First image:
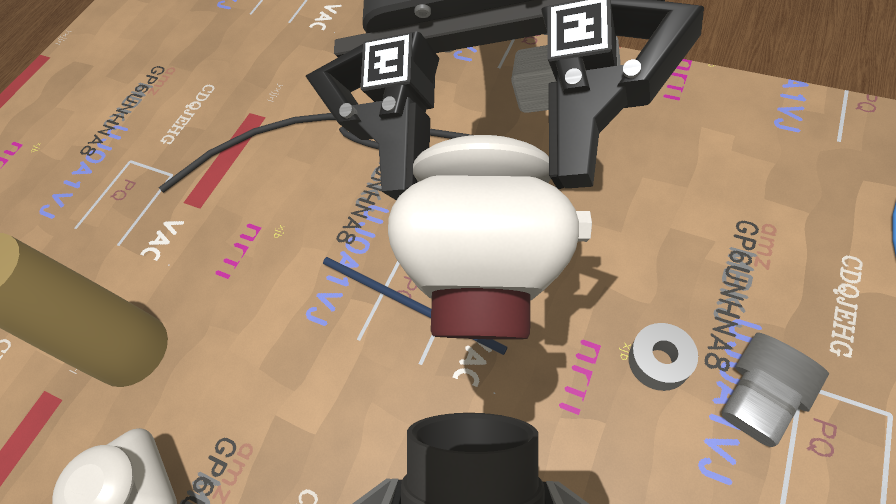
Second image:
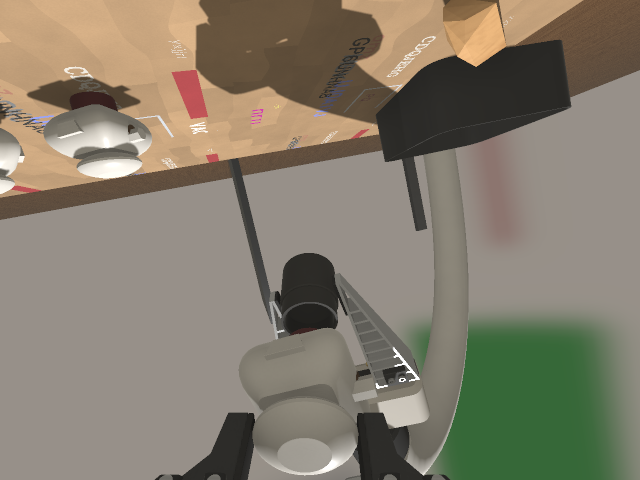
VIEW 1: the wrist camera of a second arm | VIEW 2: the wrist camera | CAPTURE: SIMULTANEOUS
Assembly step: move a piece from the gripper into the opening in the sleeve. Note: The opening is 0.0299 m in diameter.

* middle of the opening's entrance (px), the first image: [472, 430]
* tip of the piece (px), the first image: [480, 337]
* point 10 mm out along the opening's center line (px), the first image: [472, 393]
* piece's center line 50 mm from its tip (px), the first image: [482, 165]
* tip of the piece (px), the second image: [309, 347]
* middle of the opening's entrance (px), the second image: [309, 322]
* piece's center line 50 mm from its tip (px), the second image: [305, 442]
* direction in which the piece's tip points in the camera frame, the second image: [0.00, -0.41, 0.91]
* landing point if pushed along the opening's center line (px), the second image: [308, 313]
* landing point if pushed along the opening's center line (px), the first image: [479, 422]
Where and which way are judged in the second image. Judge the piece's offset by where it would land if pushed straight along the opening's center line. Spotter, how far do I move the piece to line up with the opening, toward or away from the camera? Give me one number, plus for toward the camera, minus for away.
-7.5 mm
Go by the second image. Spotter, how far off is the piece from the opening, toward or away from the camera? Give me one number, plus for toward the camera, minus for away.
+7.5 mm
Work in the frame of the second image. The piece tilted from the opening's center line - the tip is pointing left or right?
right
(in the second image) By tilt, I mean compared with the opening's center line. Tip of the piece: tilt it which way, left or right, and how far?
2° to the left
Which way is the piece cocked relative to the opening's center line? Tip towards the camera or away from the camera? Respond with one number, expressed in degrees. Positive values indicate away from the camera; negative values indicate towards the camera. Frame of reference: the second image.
10
